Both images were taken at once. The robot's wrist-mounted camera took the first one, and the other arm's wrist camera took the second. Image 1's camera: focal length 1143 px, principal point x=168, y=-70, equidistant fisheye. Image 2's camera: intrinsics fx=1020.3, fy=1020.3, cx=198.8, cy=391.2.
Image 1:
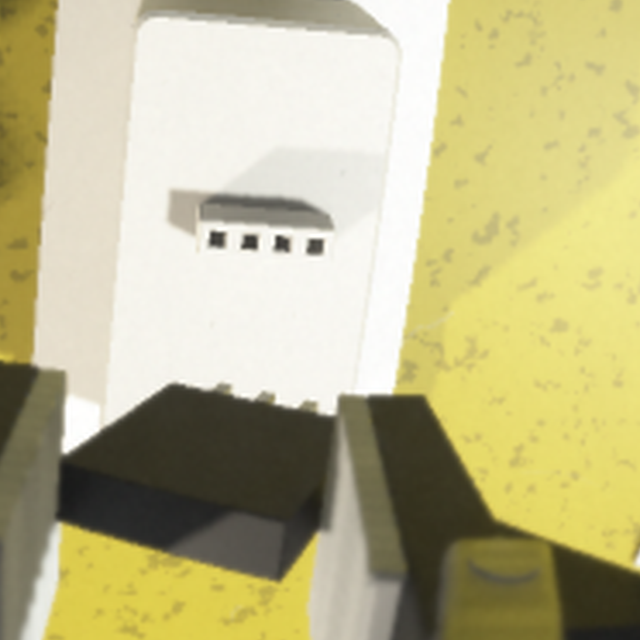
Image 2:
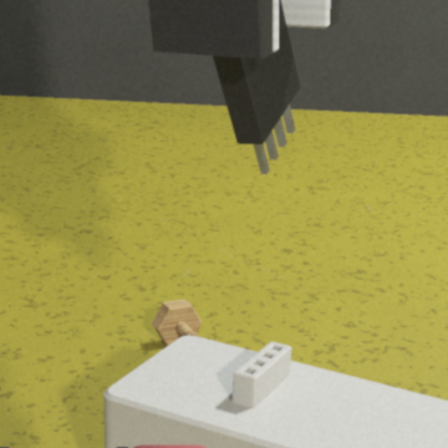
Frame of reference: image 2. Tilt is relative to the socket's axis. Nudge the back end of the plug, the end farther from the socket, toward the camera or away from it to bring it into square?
Away from it

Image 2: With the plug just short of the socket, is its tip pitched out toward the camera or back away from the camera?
Back away from the camera

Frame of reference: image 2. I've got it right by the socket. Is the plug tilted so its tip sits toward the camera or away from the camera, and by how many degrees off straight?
Tip away from the camera, 19°

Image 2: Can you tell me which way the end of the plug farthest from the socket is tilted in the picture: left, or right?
Left

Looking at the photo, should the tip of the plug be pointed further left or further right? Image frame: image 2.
It should be pointed further left.

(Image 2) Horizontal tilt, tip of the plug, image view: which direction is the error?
Right

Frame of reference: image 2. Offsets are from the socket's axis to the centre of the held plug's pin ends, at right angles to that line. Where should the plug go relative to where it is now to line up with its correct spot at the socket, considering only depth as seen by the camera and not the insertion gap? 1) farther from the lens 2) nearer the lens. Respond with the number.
1

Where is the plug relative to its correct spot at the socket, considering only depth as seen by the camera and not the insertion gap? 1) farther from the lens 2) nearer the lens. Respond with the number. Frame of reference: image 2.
2
